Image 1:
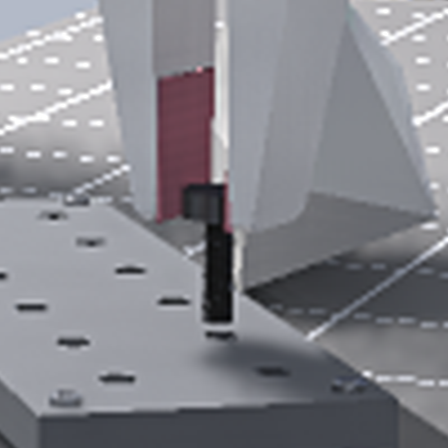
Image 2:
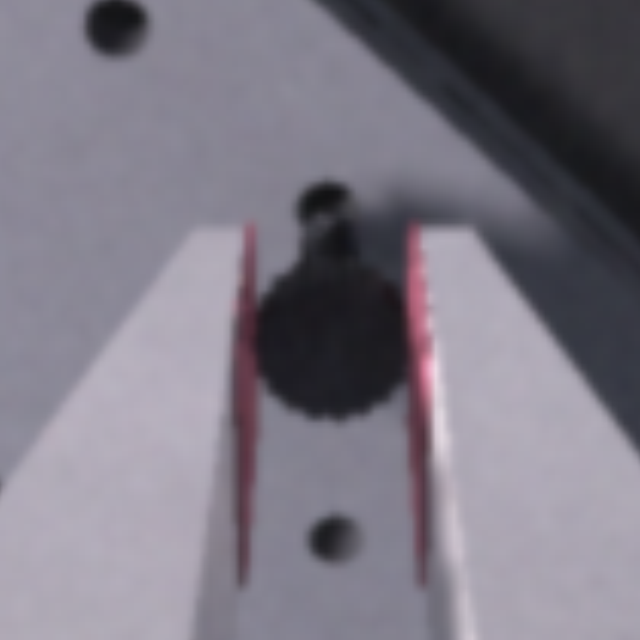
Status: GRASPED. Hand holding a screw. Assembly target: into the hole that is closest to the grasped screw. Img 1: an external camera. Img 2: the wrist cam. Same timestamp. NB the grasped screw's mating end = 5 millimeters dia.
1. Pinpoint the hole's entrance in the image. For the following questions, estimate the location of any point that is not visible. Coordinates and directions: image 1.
(221, 335)
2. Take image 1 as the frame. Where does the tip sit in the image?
(217, 321)
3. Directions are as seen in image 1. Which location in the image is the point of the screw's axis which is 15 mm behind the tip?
(219, 225)
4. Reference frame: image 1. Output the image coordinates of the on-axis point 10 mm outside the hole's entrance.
(221, 271)
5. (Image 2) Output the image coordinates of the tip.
(329, 238)
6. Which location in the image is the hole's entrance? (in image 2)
(328, 210)
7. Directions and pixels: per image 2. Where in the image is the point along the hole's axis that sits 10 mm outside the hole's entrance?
(327, 261)
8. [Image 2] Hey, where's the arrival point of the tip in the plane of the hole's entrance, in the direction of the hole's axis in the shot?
(329, 226)
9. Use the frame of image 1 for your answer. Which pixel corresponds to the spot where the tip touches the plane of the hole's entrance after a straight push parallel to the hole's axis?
(217, 337)
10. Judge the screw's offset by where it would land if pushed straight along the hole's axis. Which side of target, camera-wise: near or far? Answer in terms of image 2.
Far.
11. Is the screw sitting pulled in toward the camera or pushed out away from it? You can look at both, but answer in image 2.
Pushed out away from the camera, 1 mm.
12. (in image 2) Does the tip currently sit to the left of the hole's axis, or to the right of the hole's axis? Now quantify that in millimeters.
0 mm
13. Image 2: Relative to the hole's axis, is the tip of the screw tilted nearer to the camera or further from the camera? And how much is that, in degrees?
1 degree further
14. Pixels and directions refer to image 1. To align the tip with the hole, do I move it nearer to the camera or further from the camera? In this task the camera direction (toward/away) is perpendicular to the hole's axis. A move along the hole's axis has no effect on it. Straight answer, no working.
further
